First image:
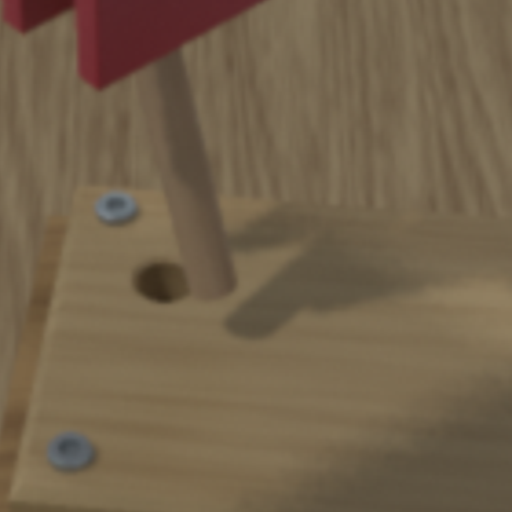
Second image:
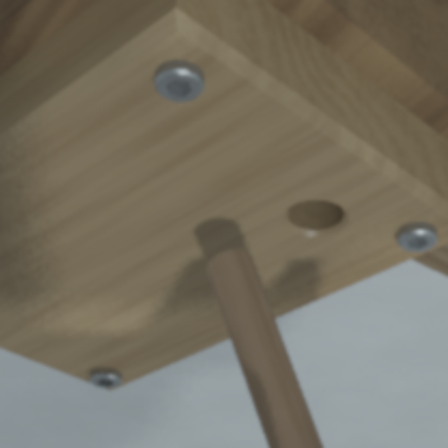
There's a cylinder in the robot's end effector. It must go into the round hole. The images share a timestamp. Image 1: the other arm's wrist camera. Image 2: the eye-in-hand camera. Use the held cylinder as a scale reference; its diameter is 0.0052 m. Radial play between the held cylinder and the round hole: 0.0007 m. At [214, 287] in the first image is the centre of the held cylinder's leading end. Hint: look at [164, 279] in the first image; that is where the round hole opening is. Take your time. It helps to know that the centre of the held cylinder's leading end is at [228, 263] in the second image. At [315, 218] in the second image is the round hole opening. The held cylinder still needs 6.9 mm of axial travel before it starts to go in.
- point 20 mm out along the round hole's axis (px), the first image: [166, 140]
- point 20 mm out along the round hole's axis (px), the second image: [316, 377]
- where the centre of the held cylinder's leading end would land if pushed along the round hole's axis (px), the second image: [230, 211]
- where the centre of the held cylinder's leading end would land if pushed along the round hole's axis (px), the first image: [212, 332]
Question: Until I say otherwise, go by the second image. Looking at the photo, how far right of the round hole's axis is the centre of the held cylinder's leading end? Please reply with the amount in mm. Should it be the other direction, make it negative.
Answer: -10
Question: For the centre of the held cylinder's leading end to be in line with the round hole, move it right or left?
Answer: right
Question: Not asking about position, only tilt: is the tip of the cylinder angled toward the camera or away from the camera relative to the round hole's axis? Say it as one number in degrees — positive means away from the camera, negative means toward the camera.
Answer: 2
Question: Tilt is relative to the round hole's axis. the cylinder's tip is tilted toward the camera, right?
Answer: no
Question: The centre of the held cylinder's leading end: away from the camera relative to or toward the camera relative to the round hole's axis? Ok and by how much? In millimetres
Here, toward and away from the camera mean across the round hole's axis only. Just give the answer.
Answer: 1 mm toward
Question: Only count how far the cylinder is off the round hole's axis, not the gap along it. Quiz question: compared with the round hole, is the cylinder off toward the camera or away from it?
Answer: Toward it
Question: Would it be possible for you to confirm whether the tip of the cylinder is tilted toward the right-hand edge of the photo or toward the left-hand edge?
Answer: It is tilted toward the left-hand edge.
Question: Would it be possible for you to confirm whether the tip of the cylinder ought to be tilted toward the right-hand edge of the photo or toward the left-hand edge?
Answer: It ought to be tilted toward the right-hand edge.
